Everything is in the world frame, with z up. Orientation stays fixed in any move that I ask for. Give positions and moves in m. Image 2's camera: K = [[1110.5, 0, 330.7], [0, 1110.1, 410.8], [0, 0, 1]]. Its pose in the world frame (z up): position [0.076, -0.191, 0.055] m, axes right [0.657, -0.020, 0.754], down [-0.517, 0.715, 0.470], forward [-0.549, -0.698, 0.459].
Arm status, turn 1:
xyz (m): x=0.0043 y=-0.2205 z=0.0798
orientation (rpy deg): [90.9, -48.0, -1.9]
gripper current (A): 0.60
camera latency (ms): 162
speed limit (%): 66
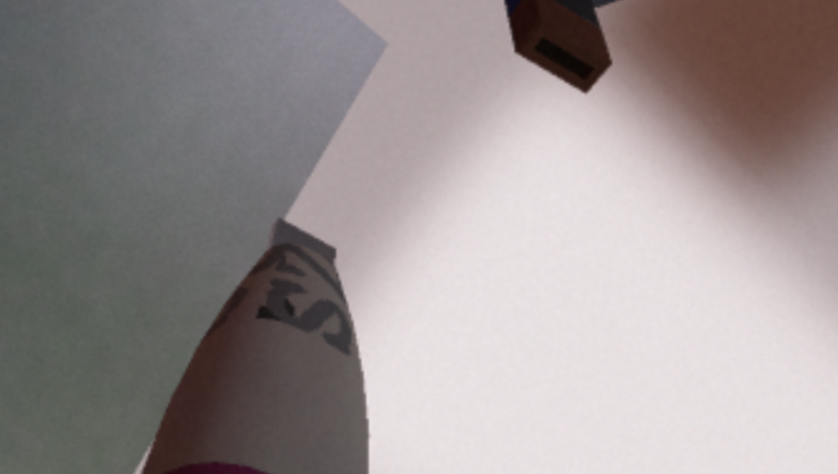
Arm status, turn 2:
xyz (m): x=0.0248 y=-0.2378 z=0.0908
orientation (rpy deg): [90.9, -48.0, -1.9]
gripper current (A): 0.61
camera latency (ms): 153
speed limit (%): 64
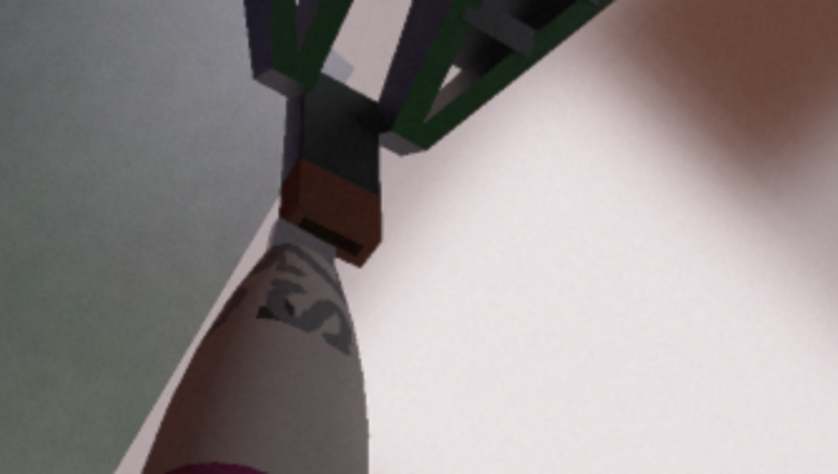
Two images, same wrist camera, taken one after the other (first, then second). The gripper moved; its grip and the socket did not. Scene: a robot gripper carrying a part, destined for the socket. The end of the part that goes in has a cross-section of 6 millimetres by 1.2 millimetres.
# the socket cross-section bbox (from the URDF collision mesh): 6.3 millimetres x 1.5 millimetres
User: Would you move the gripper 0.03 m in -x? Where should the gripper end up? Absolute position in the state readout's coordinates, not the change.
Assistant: x=-0.0052 y=-0.2378 z=0.0908

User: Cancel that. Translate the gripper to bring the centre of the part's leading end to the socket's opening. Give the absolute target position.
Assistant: x=0.0252 y=-0.2398 z=0.0934

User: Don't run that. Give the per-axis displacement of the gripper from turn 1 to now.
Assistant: x=0.0205 y=-0.0173 z=0.0110
